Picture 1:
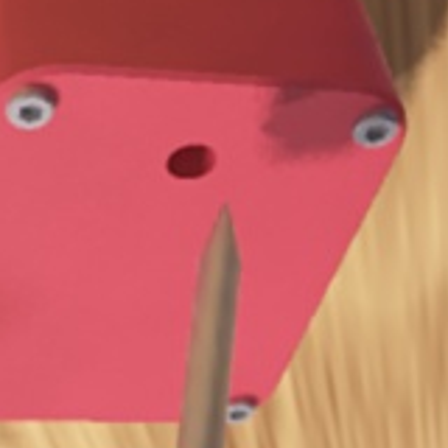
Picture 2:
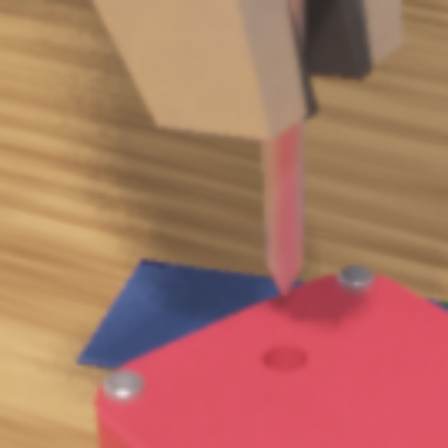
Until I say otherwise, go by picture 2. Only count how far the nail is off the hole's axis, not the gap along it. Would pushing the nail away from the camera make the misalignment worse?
Yes
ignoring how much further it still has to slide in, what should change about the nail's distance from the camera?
make it closer
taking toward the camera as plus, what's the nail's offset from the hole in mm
-3 mm
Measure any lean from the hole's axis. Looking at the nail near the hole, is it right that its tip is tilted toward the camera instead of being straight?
No
